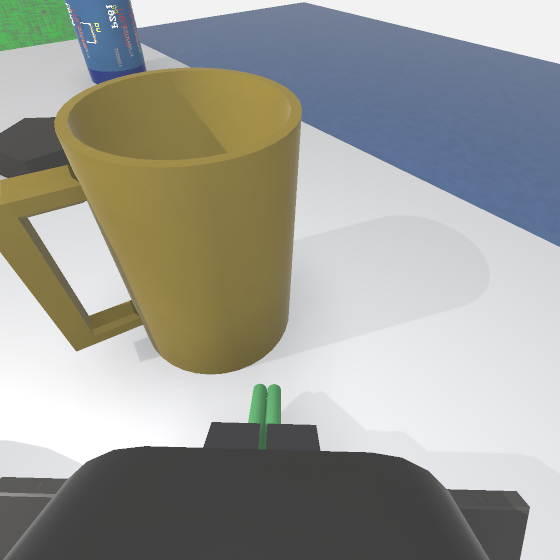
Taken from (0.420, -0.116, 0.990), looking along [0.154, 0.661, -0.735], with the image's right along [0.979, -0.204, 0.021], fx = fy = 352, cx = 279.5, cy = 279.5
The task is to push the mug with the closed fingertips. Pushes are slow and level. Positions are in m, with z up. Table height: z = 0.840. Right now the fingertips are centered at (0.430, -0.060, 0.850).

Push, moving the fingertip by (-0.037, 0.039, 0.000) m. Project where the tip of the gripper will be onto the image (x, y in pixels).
(171, 343)

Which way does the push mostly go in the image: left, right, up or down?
left

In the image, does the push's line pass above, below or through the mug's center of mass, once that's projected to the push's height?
Below it

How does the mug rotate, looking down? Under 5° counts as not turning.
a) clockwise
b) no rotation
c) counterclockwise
a

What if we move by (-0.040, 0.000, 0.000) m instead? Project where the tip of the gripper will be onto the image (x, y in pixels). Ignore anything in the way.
(162, 431)

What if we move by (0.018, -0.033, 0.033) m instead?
(350, 467)
